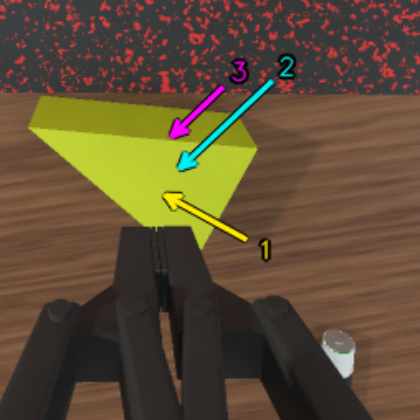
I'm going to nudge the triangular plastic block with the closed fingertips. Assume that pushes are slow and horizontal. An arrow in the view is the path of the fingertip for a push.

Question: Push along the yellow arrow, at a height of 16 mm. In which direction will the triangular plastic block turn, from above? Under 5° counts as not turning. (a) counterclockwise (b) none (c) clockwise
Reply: c
